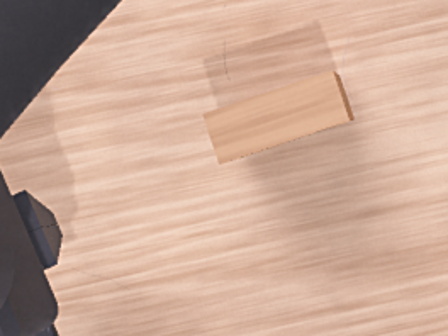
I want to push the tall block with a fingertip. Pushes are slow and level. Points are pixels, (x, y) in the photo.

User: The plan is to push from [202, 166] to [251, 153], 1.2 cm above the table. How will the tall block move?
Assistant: It slides, and turns counterclockwise by about 5° (seen from above).
